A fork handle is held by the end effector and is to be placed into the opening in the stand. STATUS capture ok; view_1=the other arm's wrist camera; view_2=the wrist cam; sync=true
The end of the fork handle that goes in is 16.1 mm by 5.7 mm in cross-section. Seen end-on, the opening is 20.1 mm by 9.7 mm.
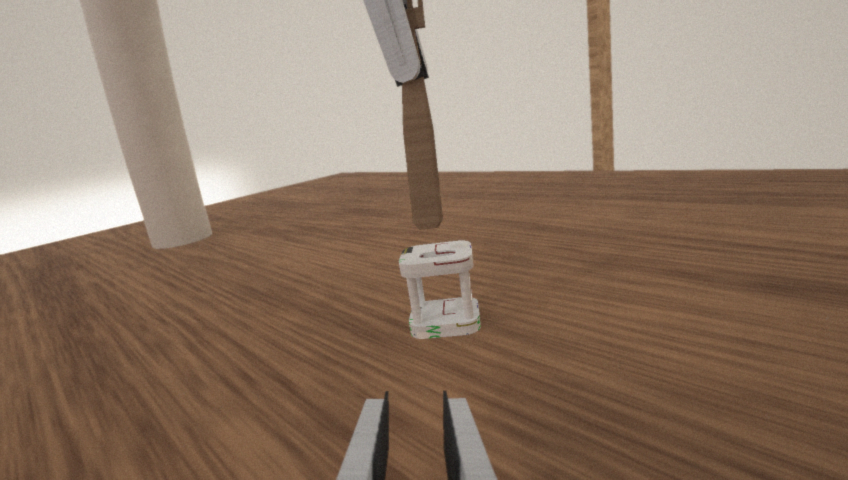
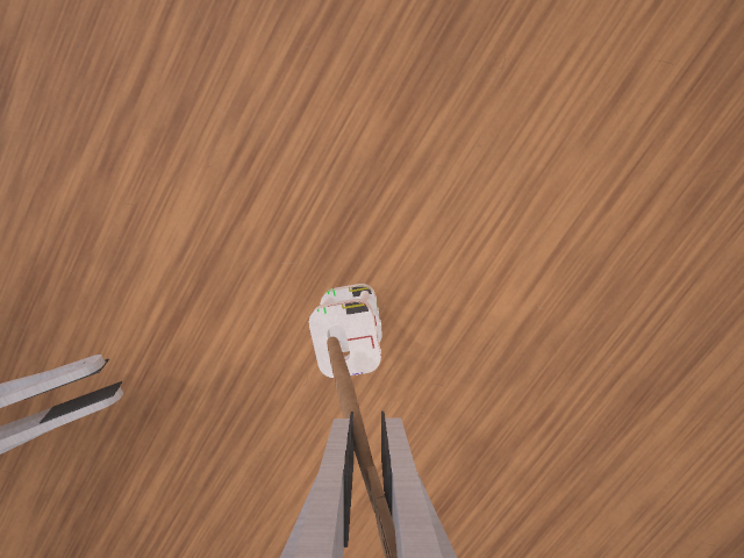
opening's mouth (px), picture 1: (437, 253)
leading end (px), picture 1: (428, 228)
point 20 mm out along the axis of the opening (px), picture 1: (432, 217)
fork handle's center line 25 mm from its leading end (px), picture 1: (423, 181)
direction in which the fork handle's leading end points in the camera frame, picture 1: [0.11, 0.99, 0.05]
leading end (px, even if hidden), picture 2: (333, 349)
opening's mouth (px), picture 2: (338, 344)
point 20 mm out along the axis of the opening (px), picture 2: (333, 359)
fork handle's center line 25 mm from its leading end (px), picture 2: (339, 370)
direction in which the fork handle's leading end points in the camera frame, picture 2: [-0.19, -0.18, 0.97]
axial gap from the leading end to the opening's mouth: 0.0142 m
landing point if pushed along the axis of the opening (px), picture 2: (337, 339)
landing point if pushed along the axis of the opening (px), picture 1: (432, 254)
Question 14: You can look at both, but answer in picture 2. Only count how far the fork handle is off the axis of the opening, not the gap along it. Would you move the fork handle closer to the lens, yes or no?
No
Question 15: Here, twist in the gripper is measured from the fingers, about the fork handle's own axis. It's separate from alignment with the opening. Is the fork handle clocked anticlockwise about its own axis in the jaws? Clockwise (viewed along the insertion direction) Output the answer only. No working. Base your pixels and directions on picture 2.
yes
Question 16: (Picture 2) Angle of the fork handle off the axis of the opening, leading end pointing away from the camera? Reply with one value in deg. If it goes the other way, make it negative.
6
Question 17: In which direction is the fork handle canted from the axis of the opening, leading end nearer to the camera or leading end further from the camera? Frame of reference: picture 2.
further
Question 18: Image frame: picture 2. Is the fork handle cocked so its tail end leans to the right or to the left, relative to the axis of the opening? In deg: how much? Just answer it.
right, 12 deg
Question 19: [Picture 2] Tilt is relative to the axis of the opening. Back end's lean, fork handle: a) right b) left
a
